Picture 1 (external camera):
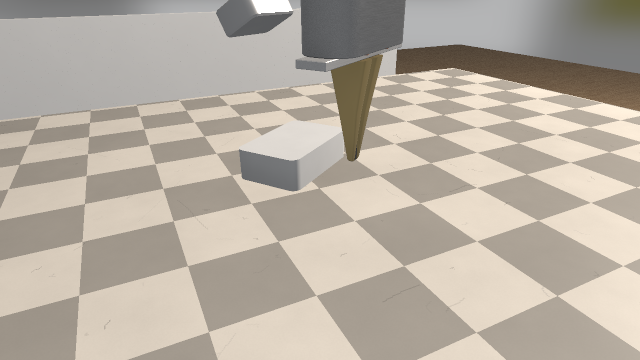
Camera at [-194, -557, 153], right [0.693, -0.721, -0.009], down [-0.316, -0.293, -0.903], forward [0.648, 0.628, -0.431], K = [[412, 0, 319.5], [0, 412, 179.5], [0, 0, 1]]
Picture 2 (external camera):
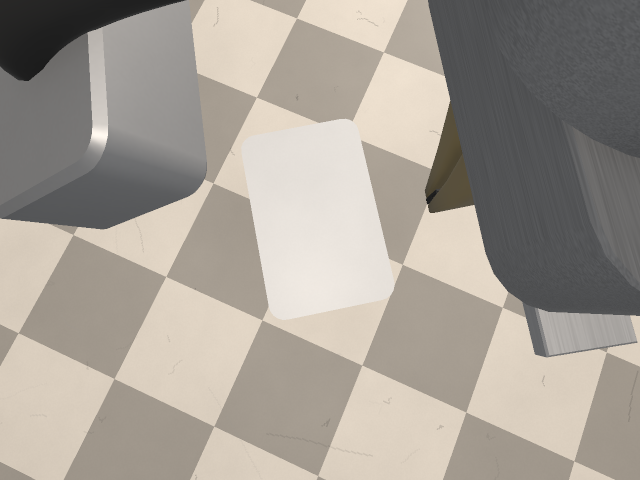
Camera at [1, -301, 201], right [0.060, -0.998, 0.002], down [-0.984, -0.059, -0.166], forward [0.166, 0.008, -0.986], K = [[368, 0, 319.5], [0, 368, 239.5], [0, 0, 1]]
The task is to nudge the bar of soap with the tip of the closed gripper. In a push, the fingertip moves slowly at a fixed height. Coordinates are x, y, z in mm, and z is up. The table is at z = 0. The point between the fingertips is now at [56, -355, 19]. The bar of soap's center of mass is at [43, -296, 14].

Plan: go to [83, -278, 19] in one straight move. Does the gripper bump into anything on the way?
Yes
